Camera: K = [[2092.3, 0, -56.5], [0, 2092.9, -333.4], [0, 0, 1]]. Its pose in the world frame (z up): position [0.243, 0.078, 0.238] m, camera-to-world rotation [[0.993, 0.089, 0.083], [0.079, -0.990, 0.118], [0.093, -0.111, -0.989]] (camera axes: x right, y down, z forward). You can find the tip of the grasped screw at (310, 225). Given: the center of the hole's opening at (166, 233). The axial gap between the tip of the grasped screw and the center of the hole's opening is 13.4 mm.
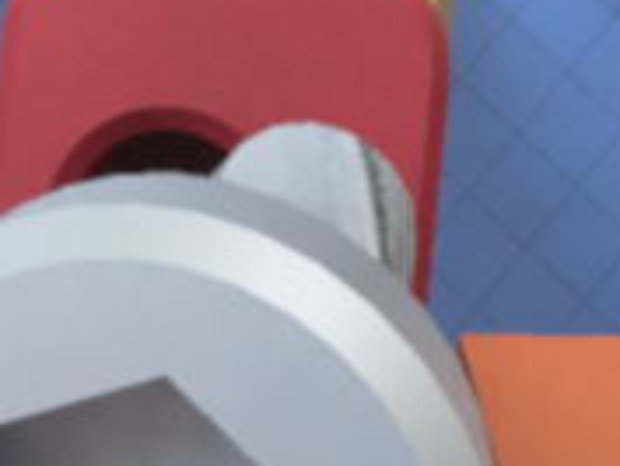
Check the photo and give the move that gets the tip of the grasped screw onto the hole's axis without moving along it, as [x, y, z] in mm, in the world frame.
[-11.1, -3.3, -2.8]
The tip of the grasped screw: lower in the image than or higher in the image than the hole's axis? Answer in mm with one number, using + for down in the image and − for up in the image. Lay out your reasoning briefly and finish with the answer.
Tip at (310, 225), hole at (166, 233)
Gap along the axis ≈ 13.4 mm
Pushed straight in, it lands at (307, 206)
Its miss has a component of 29.5 px up in the image
Scale that way ≈ 12.39 px/mm
Offset = 29.5 / 12.39 = 2.4 mm
Answer: -2.4
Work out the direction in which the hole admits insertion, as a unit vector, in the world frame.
[0.25, -0.01, -0.97]
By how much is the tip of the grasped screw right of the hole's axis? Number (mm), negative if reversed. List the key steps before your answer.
Tip at (310, 225), hole at (166, 233)
Gap along the axis ≈ 13.4 mm
Pushed straight in, it lands at (307, 206)
Its miss has a component of 141.8 px right
Scale that way ≈ 12.16 px/mm
Offset = 141.8 / 12.16 = 11.7 mm
Answer: 11.7
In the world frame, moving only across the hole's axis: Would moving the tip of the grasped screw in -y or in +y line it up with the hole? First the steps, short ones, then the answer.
Move right ≈ -11.7 mm, along [0.97, 0.08, 0.24]
Move down in the image ≈ 2.4 mm, along [0.08, -1.00, 0.03]
y: -11.7 × 0.08 + 2.4 × -1.0 = -3.3 mm
Answer: -y
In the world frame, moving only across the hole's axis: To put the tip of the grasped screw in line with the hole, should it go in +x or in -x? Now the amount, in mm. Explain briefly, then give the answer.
Move right ≈ -11.7 mm, along [0.97, 0.08, 0.24]
Move down in the image ≈ 2.4 mm, along [0.08, -1.00, 0.03]
x: -11.7 × 0.97 + 2.4 × 0.08 = -11.2 mm
Answer: -x, 11.2 mm
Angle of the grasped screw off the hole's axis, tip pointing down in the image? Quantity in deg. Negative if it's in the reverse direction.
-1
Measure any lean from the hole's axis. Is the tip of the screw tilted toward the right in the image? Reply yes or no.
yes
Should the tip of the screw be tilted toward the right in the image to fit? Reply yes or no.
no
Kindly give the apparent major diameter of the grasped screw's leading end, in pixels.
197 px
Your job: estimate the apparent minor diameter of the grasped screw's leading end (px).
186 px
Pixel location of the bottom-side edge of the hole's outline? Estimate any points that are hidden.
(168, 337)
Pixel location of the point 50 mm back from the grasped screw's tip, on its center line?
(249, 346)
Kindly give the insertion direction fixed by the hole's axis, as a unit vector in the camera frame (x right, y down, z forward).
[0.15, 0.14, 0.98]
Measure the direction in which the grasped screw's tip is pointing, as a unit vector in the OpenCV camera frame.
[0.23, 0.13, 0.96]
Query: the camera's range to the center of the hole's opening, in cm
18.2 cm
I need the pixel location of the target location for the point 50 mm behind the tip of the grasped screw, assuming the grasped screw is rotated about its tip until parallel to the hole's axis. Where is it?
(327, 337)
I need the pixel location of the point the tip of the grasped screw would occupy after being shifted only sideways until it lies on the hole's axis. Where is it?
(157, 254)
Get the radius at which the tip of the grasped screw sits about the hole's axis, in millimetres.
11.9 mm
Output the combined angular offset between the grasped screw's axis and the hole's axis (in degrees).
5°
